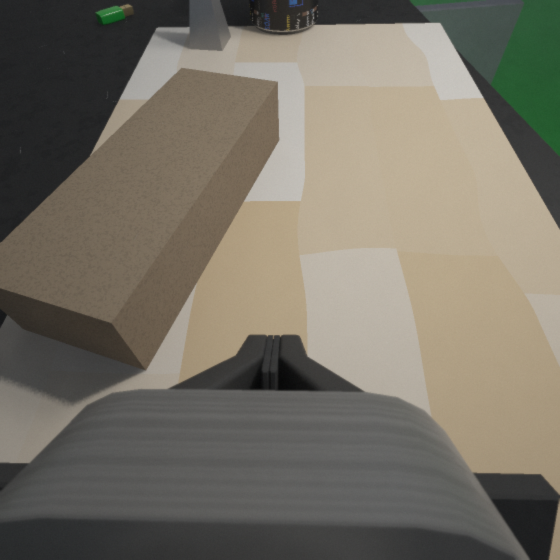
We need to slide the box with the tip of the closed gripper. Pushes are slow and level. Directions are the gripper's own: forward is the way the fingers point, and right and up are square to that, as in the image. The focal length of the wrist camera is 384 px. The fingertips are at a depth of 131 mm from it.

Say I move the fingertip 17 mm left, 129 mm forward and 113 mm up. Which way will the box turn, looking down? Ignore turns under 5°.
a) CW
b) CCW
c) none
b

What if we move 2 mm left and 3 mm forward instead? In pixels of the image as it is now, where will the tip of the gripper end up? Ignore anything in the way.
(267, 359)
